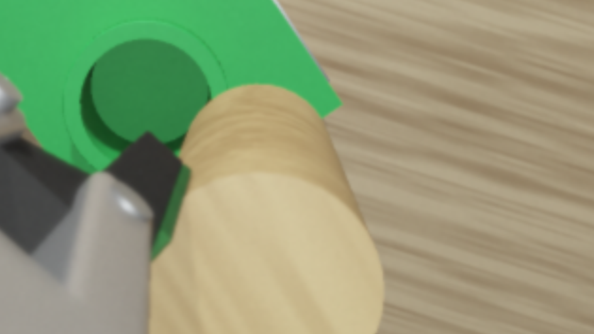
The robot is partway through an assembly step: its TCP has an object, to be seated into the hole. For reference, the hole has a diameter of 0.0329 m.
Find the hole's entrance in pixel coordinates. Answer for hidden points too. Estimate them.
x=145, y=105
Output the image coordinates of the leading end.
x=257, y=159
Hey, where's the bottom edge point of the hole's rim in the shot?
x=146, y=170
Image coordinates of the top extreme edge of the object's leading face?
x=259, y=84
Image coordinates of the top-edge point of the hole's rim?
x=145, y=38
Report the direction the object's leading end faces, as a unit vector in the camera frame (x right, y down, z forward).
[0.08, -0.24, 0.97]
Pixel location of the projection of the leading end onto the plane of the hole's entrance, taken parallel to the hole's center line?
x=243, y=118
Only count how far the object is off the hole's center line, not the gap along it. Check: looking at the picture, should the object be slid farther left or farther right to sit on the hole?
Farther left
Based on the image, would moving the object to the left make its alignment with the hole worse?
No
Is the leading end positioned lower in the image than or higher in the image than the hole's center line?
lower
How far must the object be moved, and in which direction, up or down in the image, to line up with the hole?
3.1 mm up
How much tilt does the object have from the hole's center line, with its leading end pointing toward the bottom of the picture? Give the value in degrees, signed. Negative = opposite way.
+1
